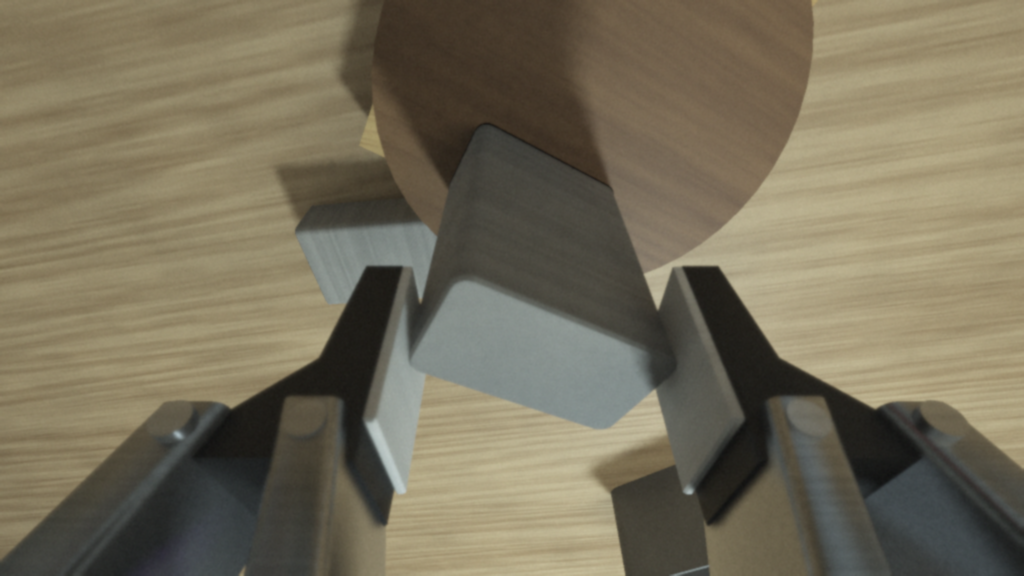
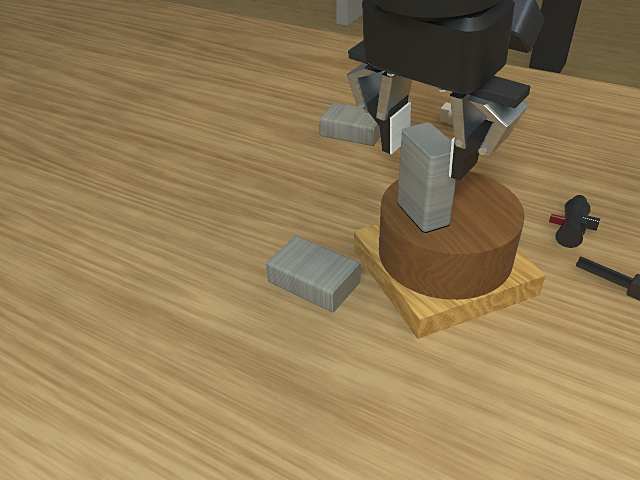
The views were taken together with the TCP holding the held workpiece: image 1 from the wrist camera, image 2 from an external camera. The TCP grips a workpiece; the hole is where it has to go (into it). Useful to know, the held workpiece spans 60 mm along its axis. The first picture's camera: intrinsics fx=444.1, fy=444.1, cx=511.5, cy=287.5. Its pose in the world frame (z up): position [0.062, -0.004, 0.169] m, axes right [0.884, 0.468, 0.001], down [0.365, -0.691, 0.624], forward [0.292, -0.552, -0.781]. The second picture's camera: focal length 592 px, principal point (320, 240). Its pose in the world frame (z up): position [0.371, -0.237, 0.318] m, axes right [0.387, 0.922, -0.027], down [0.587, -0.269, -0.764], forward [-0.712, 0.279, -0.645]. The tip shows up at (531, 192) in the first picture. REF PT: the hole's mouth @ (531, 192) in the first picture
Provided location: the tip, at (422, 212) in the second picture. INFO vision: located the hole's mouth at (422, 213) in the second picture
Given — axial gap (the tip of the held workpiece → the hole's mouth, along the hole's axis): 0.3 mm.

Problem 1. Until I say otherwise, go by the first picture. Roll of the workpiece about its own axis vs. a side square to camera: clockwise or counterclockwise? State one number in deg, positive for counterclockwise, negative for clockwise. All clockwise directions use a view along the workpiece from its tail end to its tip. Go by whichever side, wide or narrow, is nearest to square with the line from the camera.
-33

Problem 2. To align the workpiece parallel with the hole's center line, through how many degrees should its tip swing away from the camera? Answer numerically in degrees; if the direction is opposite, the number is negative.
0

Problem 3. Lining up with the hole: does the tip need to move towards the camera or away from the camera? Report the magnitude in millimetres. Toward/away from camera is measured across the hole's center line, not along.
0.1 mm away

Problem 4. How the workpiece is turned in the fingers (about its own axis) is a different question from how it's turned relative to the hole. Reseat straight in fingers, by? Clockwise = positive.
-28°

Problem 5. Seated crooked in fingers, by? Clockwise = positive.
+28°
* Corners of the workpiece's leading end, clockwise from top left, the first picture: (482, 122), (614, 191), (571, 249), (448, 193)
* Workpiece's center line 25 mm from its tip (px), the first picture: (534, 245)
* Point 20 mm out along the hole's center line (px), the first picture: (534, 232)
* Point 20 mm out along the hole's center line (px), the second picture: (425, 189)
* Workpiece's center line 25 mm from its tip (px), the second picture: (425, 183)
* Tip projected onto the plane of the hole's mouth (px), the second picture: (422, 213)
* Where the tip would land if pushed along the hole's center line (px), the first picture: (531, 192)
